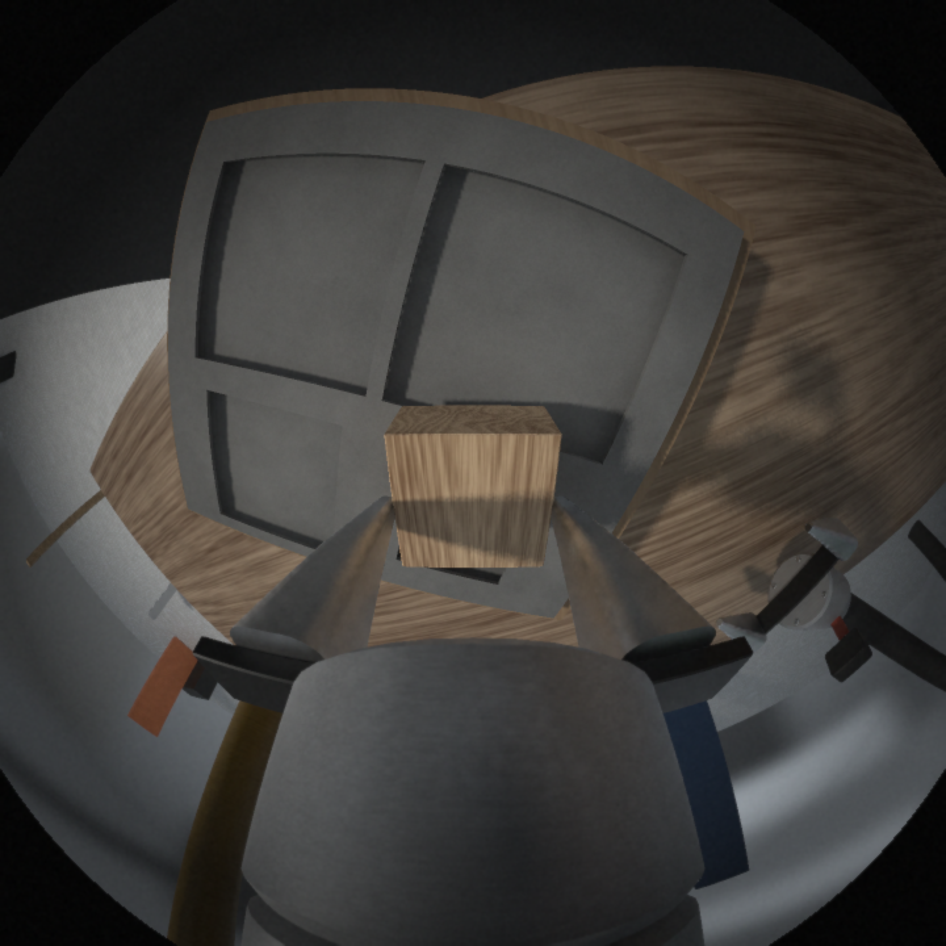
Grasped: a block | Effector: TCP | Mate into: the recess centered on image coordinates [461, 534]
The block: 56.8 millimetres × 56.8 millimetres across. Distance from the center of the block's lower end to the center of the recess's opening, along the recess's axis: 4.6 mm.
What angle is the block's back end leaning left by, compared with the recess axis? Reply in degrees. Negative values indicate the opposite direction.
-3
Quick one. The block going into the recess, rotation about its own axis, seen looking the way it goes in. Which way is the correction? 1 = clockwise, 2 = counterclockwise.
1
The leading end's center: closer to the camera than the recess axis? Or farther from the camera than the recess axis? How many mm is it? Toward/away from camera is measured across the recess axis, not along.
Closer, 40.8 mm
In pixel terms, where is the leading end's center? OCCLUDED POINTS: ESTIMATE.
[473, 468]
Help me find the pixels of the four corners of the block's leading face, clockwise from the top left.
[402, 405], [543, 405], [532, 522], [413, 522]
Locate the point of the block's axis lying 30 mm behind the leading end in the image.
[473, 507]
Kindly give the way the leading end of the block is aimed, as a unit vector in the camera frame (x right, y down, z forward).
[0.00, -0.47, 0.88]
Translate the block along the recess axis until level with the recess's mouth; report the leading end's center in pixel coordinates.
[473, 463]
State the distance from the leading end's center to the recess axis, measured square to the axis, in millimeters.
40.8 mm
